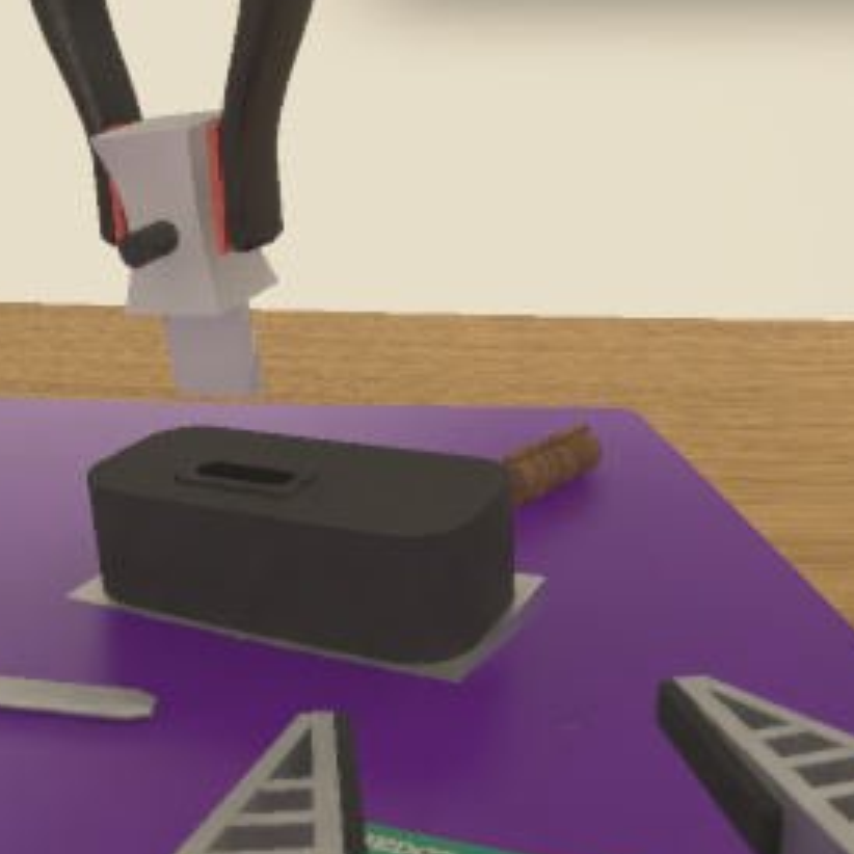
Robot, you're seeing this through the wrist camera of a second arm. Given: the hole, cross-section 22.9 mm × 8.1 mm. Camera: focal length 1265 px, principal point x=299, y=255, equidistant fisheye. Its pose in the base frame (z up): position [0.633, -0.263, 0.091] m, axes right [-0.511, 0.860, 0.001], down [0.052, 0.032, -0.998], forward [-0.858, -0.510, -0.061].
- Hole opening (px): x=244, y=473
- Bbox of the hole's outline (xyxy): [196, 462, 295, 485]
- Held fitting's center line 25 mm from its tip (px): x=196, y=269
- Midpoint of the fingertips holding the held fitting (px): x=191, y=244
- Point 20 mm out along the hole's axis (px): x=235, y=380
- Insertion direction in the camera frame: [0.08, 0.98, 0.19]
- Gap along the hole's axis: 19.5 mm
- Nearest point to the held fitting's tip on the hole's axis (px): x=236, y=383
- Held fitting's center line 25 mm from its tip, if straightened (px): x=208, y=267
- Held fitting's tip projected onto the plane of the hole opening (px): x=229, y=482

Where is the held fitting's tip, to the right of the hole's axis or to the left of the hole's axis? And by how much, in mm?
Left, 3.3 mm

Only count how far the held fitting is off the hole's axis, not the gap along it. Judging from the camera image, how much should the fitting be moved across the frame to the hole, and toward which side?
3.3 mm toward the right

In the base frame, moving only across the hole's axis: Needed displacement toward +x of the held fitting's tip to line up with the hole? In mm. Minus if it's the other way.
-5.5

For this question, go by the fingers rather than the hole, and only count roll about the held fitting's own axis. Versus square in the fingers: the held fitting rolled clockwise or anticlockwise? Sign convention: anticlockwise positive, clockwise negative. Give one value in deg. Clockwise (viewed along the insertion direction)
0.1

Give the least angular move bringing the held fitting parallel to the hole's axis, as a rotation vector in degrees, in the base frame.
[-3, -4, 1]

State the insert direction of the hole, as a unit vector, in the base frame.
[-0.16, 0.00, -0.99]

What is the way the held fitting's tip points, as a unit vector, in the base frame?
[-0.23, 0.06, -0.97]

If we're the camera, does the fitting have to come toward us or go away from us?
away from us

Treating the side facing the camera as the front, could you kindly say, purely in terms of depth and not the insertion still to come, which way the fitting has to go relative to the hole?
Toward the back

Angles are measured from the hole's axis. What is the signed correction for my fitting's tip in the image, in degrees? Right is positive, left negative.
-5.2°
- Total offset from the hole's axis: 5.6 mm
